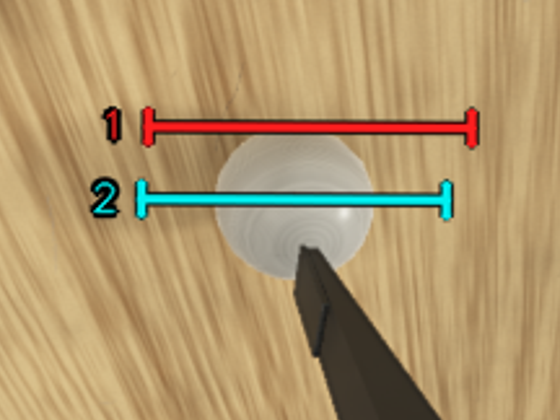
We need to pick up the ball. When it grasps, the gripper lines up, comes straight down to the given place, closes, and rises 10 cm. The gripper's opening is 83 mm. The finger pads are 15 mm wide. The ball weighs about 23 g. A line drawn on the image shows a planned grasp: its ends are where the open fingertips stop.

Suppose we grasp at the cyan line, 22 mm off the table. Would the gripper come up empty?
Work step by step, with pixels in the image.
Open fingertips: [141, 199] and [446, 200]
Way in: clear.
The fingers overlap it by 20 mm from their tips.
Width at the pads: 41 mm
Once gripped, the pads press on it about 10° from head-on.
Weight: about 23 g
Center of mass: [291, 201], 2 mm horizontally from the middle of where it's gripped
The pads can hold that.
Answer: No
